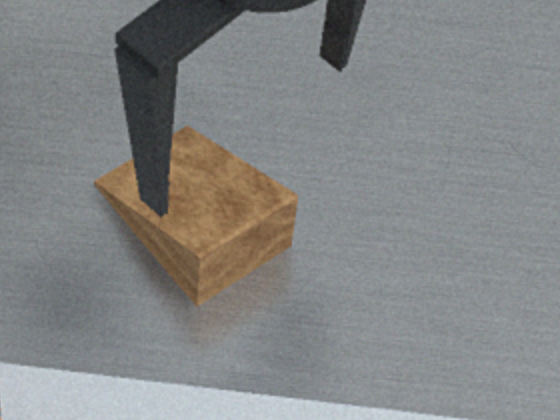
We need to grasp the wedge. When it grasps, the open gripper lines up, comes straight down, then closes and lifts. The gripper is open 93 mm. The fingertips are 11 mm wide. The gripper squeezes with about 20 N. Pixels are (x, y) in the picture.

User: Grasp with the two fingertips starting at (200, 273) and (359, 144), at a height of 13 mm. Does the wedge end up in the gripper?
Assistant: No
